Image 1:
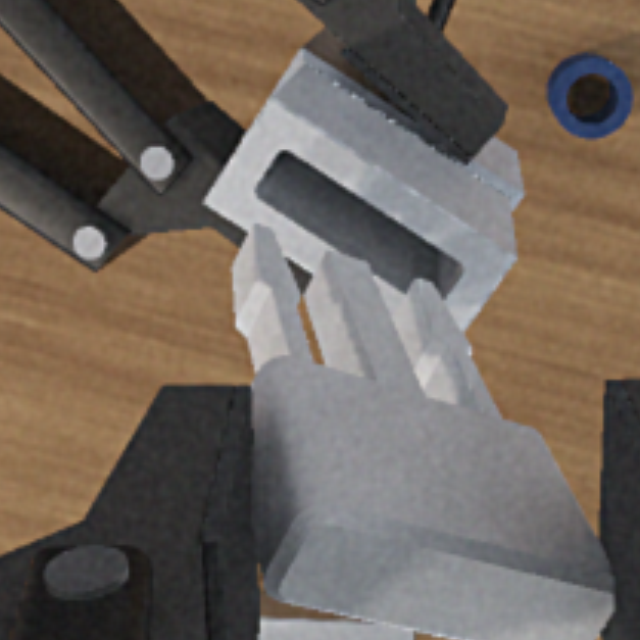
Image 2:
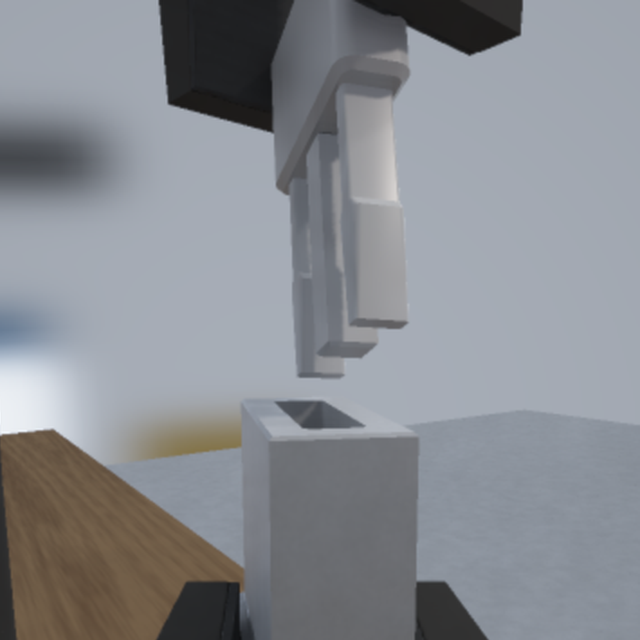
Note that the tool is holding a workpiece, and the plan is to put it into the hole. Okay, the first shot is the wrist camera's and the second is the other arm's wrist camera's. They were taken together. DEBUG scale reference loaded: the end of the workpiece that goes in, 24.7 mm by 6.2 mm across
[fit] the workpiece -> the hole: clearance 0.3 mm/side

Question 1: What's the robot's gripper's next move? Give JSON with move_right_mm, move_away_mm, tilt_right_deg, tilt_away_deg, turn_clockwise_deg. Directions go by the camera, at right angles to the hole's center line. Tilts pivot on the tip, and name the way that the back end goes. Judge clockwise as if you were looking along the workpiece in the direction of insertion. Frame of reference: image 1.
{"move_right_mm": 0.9, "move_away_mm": -3.9, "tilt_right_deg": -20, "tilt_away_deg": -7, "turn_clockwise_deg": 8}
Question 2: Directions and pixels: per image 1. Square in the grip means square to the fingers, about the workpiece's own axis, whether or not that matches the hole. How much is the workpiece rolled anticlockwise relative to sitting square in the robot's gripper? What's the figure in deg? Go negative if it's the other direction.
-27
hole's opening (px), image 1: (359, 230)
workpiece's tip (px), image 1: (334, 277)
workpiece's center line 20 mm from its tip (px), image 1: (373, 380)
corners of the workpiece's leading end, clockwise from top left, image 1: (253, 222), (434, 283), (410, 328), (230, 270)
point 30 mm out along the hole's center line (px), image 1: (330, 317)
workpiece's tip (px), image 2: (346, 352)
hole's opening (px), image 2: (314, 412)
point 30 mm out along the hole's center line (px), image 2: (313, 148)
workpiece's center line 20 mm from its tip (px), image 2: (338, 198)
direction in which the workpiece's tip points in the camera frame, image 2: [0.03, 0.98, -0.20]
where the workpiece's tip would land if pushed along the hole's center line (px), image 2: (346, 411)
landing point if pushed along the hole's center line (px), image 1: (341, 258)
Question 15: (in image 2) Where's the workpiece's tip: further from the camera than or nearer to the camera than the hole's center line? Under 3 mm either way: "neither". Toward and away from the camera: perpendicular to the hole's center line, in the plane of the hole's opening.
neither
